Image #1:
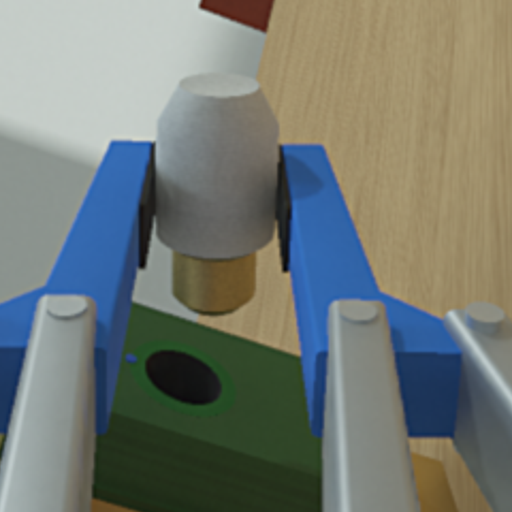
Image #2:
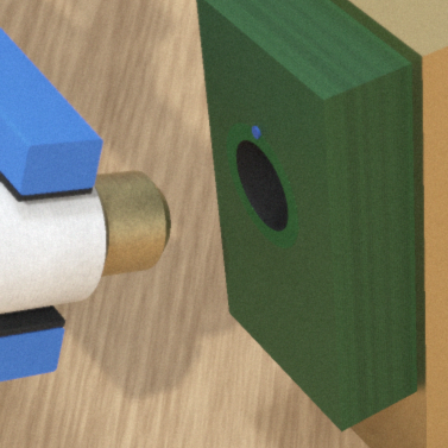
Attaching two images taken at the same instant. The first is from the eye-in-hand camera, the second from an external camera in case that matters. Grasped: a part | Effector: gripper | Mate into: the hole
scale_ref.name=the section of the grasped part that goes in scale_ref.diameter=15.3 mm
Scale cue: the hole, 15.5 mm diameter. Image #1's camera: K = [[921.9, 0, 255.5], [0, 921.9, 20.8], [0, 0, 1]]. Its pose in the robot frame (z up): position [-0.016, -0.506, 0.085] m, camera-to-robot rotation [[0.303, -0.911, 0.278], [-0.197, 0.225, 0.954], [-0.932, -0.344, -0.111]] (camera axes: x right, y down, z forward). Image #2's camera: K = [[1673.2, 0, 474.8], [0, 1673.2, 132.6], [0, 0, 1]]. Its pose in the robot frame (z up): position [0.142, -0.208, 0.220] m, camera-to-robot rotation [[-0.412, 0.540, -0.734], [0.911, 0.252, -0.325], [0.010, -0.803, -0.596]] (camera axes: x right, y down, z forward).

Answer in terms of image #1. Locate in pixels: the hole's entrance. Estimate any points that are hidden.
(183, 376)
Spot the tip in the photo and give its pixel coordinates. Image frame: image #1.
(213, 300)
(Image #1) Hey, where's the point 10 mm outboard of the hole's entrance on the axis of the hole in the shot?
(202, 332)
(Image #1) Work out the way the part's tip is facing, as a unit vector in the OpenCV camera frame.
[-0.04, 0.97, 0.23]
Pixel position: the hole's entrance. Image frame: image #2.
(261, 185)
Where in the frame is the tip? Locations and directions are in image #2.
(152, 218)
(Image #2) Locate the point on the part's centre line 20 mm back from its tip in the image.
(31, 233)
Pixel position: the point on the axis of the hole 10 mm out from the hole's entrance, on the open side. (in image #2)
(206, 209)
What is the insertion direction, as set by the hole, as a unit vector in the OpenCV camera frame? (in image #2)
[0.79, -0.36, 0.49]
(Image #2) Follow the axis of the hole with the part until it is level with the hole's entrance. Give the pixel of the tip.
(254, 174)
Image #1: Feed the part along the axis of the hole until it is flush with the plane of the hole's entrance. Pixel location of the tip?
(179, 382)
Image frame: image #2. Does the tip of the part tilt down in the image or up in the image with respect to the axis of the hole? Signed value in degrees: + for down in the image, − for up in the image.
14
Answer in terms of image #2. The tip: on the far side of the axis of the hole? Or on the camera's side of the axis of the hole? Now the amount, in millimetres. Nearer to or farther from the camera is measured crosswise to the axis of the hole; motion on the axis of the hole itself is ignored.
Far side, 1 mm
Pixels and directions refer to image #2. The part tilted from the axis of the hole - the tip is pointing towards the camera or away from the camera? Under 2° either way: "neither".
Away
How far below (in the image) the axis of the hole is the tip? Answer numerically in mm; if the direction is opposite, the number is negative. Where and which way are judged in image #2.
-2
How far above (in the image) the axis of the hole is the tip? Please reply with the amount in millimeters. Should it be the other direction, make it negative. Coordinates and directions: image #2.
2
